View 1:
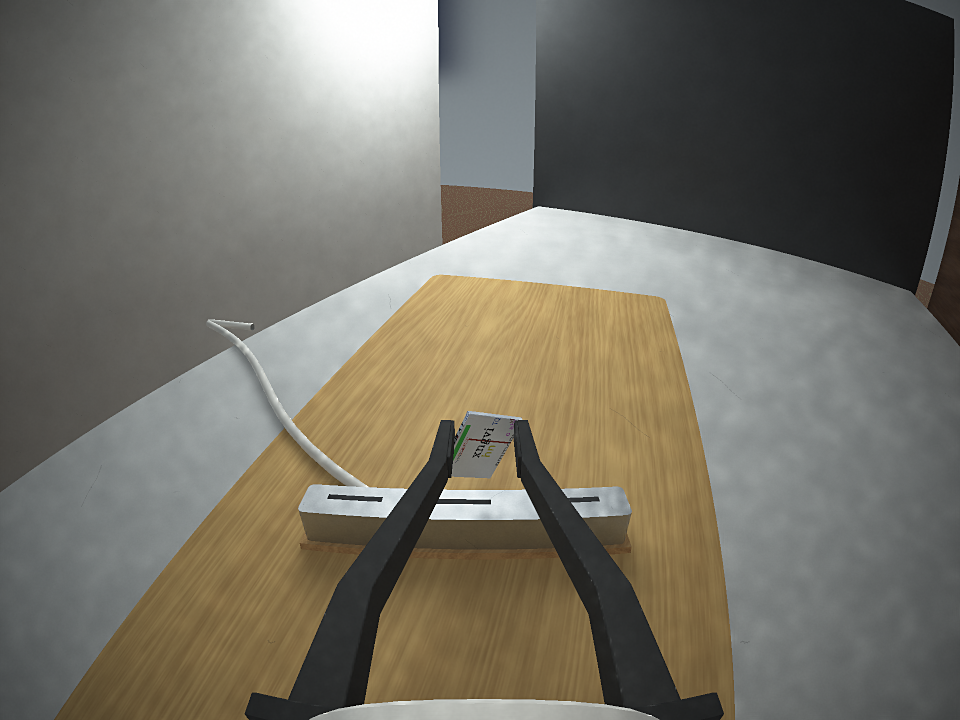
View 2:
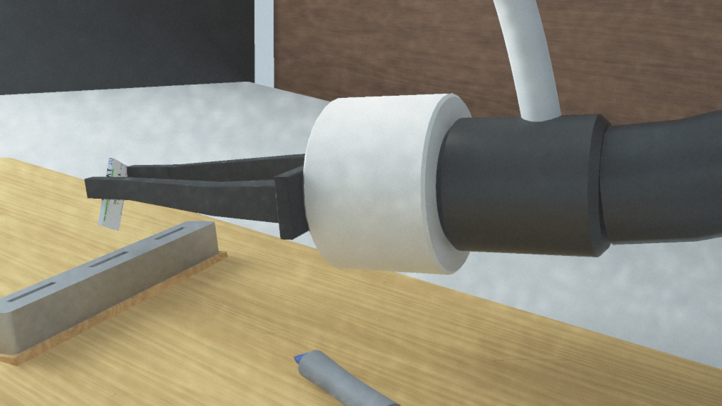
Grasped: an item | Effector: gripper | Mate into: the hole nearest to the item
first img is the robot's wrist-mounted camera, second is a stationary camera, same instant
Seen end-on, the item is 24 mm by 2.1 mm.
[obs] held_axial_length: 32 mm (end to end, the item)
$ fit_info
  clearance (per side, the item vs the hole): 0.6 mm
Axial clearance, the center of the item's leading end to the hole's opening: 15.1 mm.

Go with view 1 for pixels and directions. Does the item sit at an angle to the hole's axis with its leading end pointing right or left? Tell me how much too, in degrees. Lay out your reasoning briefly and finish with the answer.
Leading end at [464, 475]
30 mm back along its center line: [494, 419]
If it were straight, that would be at [462, 412]
The difference has a component of 31.3 px right
At about 2.65 px/mm, that's 31.3 / 2.65 = 11.8 mm
Its tail end leans asin(11.8 / 30) = 23° that way, so its leading end points left
=> 23° left
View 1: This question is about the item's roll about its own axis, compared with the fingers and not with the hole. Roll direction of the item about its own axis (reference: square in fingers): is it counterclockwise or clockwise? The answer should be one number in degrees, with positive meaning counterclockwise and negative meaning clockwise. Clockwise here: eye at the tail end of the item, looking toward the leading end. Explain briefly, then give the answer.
Across its leading end, its midline runs from [438, 474] to [489, 476]
Square in the fingers, that would run from [437, 466] to [491, 484]
So it's rolled about 22° counterclockwise
=> 22
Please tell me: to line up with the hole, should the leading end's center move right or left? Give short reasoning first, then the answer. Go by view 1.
Leading end at [464, 475], hole at [461, 501]
Gap along the axis ≈ 15.1 mm
Pushed straight in, it lands at [465, 503]
Its miss has a component of 3.5 px right
Scale that way ≈ 2.33 px/mm
Offset = 3.5 / 2.33 = 1.5 mm
=> left
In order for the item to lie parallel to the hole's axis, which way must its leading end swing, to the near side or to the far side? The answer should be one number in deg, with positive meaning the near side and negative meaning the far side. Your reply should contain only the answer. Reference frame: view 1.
5
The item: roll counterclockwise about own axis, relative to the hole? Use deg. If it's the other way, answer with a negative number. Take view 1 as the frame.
23
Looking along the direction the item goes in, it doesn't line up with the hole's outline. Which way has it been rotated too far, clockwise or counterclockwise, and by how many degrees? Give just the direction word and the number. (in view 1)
counterclockwise 23
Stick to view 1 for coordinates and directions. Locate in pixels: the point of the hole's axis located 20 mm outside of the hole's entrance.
[460, 464]
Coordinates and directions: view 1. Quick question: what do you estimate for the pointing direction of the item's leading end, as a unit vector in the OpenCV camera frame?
[-0.40, 0.83, 0.40]
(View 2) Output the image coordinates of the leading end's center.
[108, 227]
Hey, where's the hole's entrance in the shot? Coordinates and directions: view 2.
[109, 259]
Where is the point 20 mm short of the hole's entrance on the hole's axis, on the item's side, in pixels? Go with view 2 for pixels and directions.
[102, 218]
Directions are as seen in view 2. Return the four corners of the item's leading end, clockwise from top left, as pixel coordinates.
[97, 224], [102, 225], [118, 230], [114, 230]
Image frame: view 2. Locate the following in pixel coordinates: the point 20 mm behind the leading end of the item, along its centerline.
[115, 186]
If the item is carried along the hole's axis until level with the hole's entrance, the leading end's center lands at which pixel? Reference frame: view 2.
[113, 258]
